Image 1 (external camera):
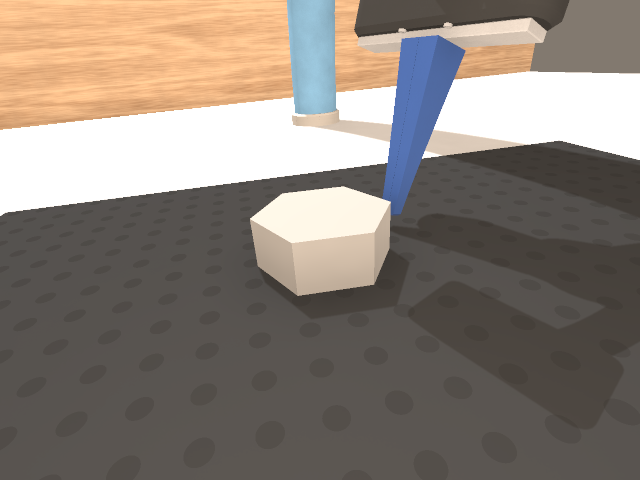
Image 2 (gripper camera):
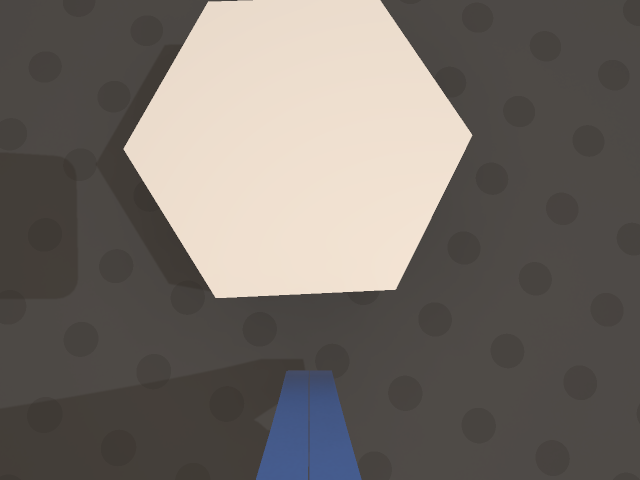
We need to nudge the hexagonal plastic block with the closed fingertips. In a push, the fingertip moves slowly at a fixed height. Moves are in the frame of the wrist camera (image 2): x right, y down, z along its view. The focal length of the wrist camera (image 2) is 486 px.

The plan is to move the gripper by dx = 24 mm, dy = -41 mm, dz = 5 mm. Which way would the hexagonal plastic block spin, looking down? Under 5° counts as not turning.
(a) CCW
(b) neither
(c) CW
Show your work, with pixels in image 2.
The push goes from (309, 380) to (392, 232).
In image 2, it goes mostly up.
The center of mass is at (300, 159). Projected to the push's height, it's at (301, 164).
The push's line passes right of the center of mass.
Pushing up, right of the center of mass, turns it counterclockwise.
Answer: a

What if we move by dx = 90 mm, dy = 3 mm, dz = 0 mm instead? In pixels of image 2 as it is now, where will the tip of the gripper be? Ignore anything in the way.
(635, 391)

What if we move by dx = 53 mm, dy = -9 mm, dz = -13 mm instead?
(520, 358)
